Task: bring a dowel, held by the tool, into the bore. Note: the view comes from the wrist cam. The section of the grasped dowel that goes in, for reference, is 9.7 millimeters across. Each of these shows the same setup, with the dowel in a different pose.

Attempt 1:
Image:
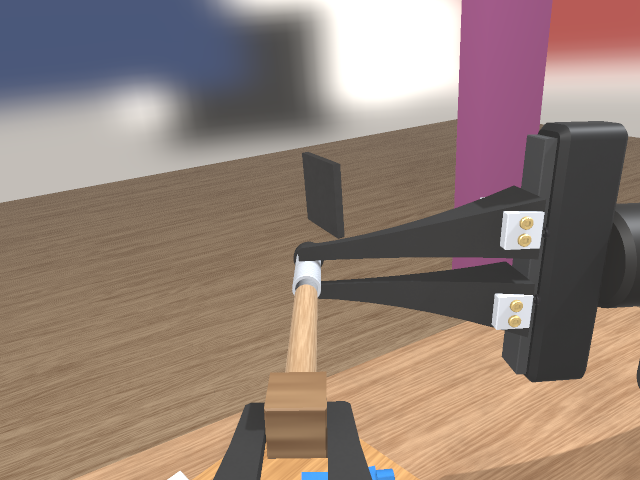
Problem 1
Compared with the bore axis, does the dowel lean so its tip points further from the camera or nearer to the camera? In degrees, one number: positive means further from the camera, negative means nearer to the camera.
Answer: 0
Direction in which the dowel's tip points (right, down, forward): [0.00, -0.32, 0.95]

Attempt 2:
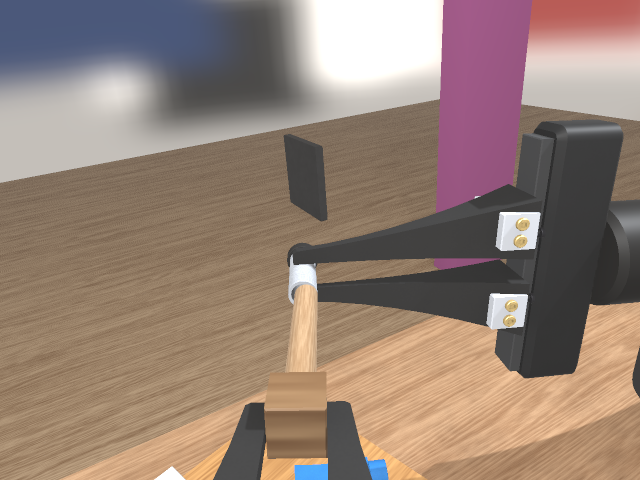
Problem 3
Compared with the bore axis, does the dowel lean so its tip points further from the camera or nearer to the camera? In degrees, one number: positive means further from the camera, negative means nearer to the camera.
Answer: 2
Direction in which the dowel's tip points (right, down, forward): [0.00, -0.32, 0.95]

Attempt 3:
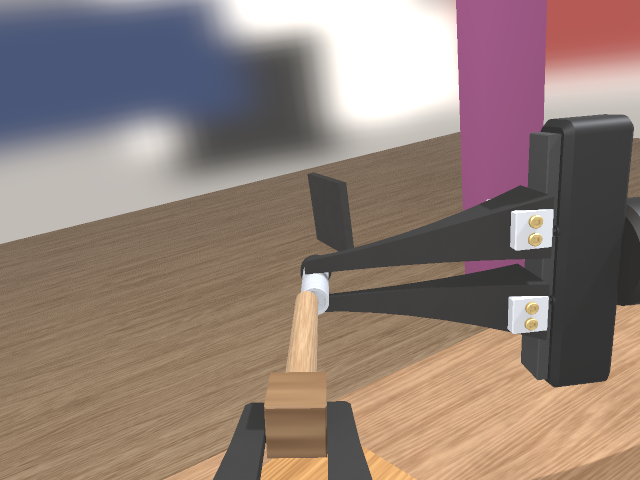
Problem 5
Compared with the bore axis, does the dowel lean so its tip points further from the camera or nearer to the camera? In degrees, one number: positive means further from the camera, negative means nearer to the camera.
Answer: 0
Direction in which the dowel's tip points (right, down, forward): [0.01, -0.28, 0.96]

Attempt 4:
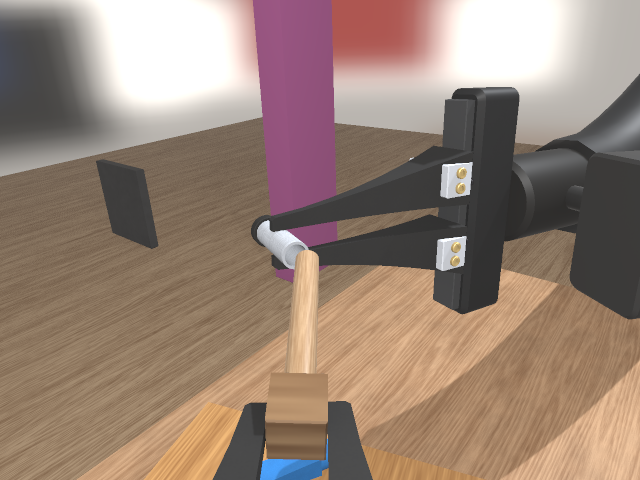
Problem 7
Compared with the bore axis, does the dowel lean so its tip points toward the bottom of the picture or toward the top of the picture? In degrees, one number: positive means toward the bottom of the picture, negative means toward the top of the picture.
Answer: -13
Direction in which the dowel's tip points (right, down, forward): [0.01, -0.52, 0.85]

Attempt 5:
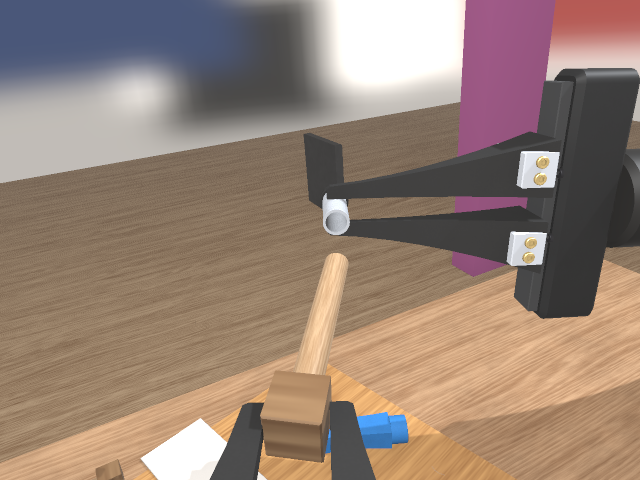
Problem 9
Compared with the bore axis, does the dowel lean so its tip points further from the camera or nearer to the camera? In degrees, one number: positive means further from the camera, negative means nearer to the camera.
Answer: -10
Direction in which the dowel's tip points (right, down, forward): [0.17, -0.51, 0.85]

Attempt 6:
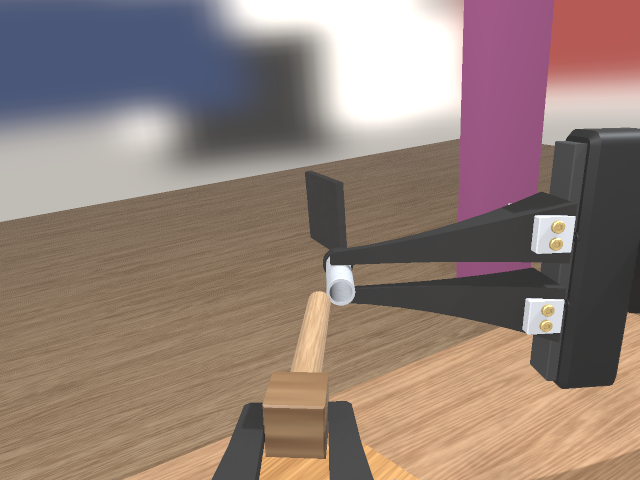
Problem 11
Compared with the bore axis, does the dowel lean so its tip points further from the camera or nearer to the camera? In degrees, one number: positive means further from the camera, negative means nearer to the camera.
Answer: 0
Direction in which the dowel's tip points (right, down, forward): [0.07, -0.28, 0.96]
